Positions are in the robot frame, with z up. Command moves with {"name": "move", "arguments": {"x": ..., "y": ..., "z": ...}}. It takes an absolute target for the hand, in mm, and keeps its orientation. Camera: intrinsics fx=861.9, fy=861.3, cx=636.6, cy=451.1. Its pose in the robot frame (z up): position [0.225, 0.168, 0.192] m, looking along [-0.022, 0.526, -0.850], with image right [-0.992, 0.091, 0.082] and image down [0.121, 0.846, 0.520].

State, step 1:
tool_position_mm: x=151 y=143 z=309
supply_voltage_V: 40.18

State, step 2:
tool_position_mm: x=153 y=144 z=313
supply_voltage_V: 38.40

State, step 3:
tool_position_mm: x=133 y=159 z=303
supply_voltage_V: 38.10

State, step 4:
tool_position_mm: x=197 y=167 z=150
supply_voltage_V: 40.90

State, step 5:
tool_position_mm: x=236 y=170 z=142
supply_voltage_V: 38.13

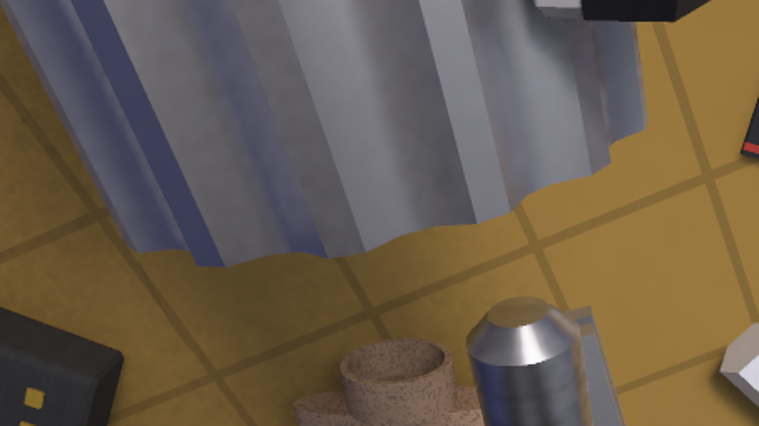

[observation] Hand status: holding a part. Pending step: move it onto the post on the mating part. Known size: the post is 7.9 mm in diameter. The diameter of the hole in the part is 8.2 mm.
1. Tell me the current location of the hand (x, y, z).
x=236 y=170 z=142

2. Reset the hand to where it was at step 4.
{"name": "move", "arguments": {"x": 197, "y": 167, "z": 150}}
